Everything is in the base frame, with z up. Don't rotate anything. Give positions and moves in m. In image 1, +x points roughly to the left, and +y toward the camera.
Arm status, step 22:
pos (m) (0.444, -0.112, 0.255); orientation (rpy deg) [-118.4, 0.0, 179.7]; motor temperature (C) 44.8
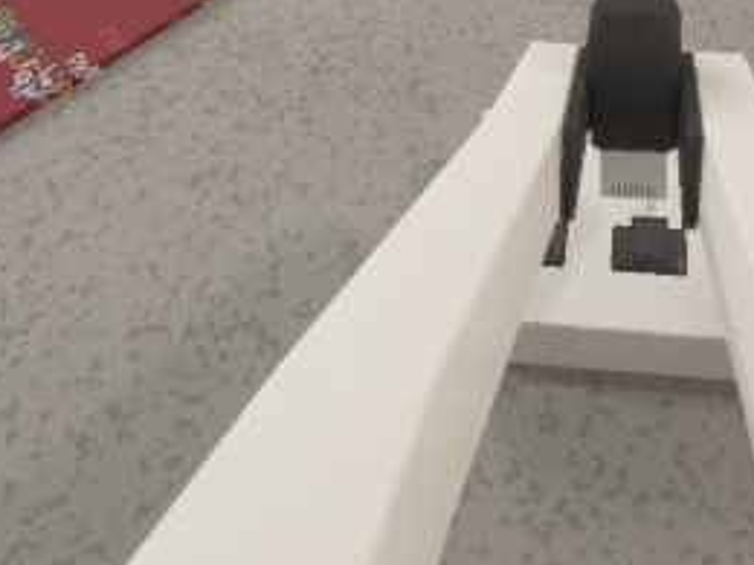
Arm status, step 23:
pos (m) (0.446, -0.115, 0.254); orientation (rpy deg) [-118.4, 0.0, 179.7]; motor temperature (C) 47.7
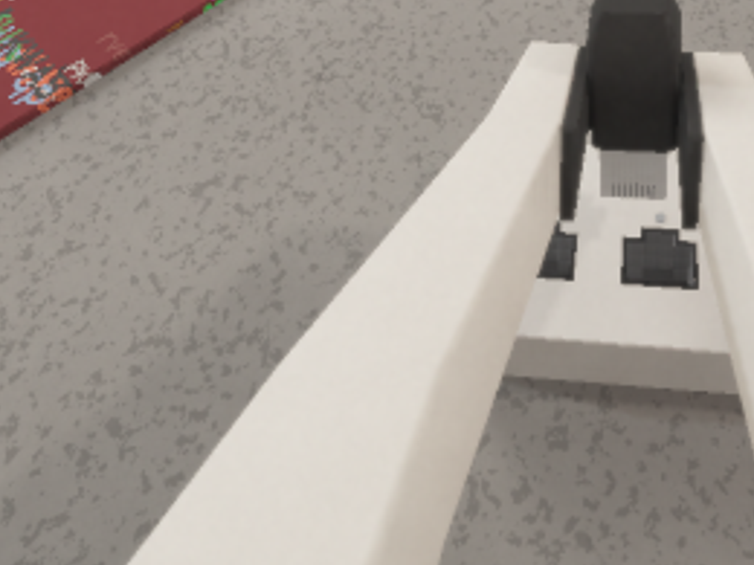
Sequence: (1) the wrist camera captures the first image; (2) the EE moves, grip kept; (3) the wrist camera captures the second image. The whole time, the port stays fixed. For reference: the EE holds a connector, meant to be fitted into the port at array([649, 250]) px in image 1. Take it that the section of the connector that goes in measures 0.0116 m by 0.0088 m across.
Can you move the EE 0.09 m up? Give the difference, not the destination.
(0.000, 0.000, 0.090)
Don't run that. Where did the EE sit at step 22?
(0.444, -0.112, 0.255)
